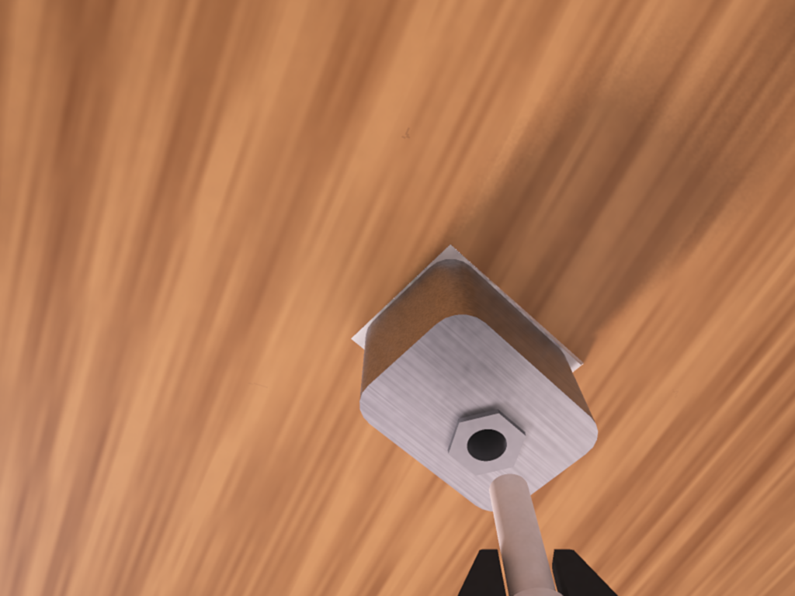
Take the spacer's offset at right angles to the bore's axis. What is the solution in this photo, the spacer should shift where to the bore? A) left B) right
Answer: A
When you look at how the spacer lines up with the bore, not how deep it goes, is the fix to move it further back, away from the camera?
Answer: No
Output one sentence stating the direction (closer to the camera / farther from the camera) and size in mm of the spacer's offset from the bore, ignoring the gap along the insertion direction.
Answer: The spacer is 1 mm farther from the camera.
